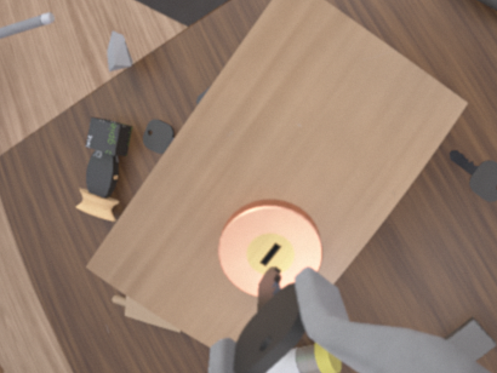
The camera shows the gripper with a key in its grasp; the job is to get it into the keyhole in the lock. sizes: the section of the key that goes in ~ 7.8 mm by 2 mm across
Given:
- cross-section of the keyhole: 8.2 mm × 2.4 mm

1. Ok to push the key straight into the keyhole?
Not yet. Twist the key 5° counterclockwise, as seen from its rear end. Then slide it straight in.
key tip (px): (270, 271)
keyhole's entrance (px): (270, 254)
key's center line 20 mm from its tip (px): (270, 308)
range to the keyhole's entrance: 15.7 cm
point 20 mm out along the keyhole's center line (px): (270, 285)
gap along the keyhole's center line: 11.6 mm
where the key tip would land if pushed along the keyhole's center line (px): (270, 254)
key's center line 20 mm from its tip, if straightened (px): (270, 307)
